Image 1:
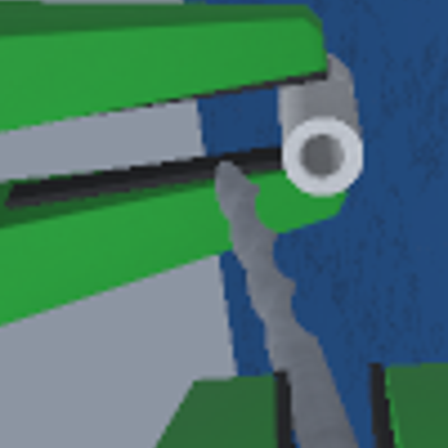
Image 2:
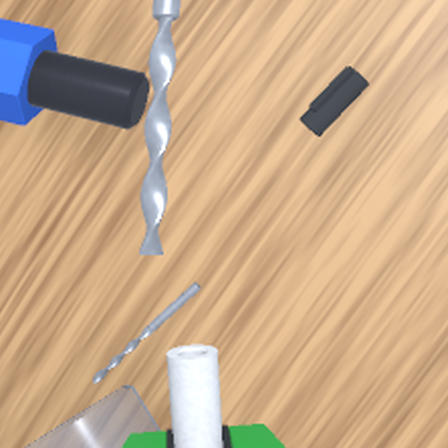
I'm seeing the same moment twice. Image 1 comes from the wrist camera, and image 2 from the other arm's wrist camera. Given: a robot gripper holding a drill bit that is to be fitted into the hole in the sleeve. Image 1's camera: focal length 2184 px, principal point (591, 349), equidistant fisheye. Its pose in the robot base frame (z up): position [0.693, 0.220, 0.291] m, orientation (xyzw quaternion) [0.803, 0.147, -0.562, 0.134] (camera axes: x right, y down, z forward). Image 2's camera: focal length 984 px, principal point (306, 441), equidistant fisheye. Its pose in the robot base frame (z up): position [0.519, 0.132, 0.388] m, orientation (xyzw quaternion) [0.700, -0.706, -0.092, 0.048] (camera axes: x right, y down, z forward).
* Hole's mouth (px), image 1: (323, 156)
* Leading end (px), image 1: (232, 177)
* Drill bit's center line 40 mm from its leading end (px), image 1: (313, 404)
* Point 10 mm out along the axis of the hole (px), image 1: (326, 191)
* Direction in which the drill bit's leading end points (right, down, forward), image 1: [-0.28, -0.46, 0.84]
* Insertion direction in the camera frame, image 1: [-0.15, -0.39, 0.91]
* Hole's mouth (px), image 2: (192, 351)
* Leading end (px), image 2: (151, 254)
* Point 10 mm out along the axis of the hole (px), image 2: (187, 285)
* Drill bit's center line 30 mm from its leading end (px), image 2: (164, 35)
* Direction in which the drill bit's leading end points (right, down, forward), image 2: [-0.06, 0.97, 0.24]
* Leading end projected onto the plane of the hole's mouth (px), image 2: (159, 369)
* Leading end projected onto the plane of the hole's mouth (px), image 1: (234, 121)

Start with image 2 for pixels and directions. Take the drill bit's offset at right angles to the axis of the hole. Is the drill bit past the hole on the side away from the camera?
No

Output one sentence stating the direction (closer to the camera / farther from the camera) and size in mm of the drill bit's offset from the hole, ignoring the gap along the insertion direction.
The drill bit is 7.6 mm closer to the camera.

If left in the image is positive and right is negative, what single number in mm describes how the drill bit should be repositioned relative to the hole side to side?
-4.8 mm

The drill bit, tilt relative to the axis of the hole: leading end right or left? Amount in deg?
Left, 6 degrees

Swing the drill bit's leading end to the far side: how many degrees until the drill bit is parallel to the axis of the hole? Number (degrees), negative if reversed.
7

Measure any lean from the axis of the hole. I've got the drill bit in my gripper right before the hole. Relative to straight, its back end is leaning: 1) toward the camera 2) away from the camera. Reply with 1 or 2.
2

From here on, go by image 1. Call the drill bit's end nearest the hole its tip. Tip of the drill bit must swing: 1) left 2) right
2
